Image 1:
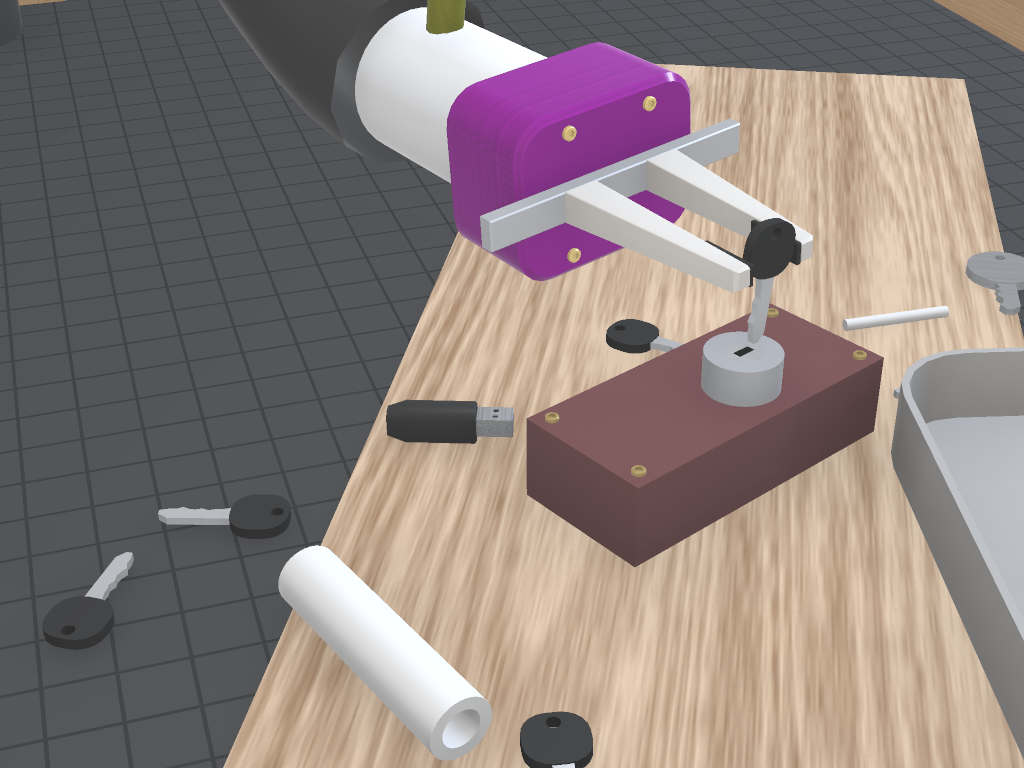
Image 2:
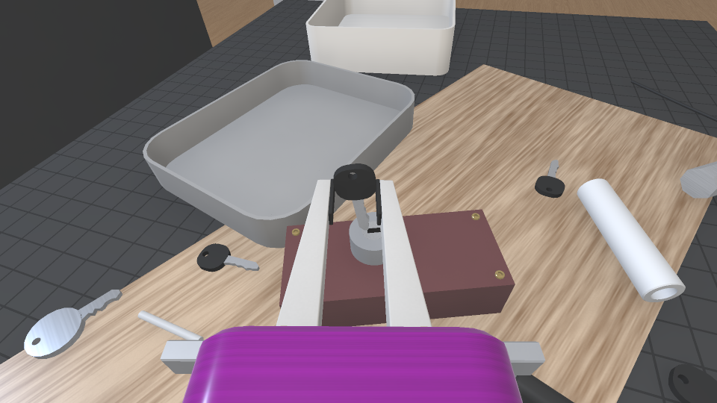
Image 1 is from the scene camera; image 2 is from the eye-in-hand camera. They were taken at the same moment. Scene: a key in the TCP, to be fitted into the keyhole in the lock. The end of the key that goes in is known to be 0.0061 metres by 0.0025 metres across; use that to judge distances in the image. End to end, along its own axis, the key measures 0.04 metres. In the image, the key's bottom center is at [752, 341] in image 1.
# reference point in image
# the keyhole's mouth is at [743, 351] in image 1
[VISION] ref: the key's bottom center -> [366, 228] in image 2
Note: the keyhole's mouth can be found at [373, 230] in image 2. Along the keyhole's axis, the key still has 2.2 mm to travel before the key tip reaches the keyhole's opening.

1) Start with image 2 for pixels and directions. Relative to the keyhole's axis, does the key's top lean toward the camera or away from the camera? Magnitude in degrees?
0°

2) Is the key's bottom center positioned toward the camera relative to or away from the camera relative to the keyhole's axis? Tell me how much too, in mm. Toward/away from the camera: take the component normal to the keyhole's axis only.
toward, 0.2 mm

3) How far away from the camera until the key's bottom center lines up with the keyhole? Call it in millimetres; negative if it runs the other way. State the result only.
0.2

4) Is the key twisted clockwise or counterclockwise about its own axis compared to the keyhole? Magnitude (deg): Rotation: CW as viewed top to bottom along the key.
clockwise, 4°

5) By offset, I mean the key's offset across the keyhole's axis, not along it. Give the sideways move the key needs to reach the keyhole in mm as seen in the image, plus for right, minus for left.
+3.7 mm

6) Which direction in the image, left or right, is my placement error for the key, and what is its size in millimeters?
Left, 3.7 mm

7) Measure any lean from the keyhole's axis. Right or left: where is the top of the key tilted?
left

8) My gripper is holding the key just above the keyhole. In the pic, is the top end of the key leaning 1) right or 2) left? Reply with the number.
2
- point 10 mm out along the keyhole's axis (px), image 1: [746, 323]
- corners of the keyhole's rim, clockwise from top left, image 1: [732, 353], [747, 346], [754, 349], [740, 357]
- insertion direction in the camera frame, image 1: [0.01, 0.85, 0.52]
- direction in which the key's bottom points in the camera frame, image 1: [-0.09, 0.89, 0.46]
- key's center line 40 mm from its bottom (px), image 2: [351, 167]
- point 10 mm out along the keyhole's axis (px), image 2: [373, 217]
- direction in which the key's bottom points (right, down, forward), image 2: [0.17, 0.69, 0.71]
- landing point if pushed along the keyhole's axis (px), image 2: [366, 230]
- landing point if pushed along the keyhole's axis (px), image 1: [752, 347]

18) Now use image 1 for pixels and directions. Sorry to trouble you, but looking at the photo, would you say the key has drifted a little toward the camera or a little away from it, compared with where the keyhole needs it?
away

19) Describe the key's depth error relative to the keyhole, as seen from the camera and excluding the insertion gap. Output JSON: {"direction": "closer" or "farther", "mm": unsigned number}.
{"direction": "farther", "mm": 2.8}

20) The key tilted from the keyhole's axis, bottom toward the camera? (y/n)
yes

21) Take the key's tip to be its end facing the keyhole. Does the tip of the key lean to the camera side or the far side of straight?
It leans to the camera side, by 5°.

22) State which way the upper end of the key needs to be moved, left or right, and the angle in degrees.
Left, 5 degrees

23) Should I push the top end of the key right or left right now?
Left
